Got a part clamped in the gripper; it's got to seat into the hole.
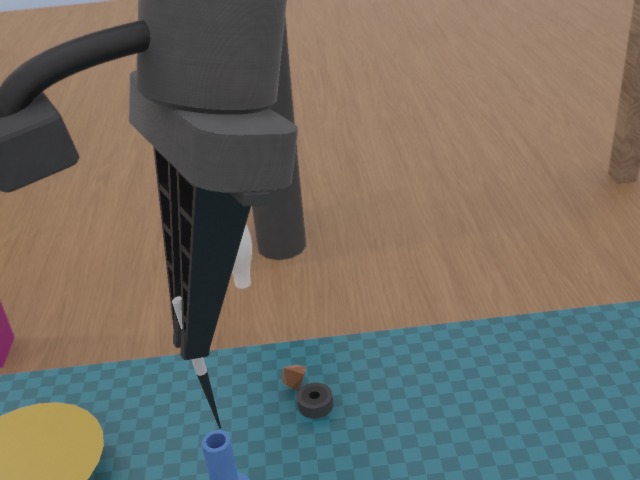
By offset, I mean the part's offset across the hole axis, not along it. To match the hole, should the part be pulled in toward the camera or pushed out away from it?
Pushed out

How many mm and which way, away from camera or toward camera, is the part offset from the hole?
2.0 mm toward the camera.

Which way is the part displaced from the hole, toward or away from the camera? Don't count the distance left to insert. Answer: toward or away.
toward

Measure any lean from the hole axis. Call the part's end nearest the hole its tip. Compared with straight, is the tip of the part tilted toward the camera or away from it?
The tip is tilted 3° toward the camera.

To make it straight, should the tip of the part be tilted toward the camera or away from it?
The tip should be tilted 3° away from the camera.

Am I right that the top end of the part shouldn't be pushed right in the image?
No

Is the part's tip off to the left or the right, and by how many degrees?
The right, 5°

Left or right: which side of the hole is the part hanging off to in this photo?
right

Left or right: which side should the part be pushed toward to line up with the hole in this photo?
left

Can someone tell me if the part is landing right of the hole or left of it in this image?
It's landing right of it.
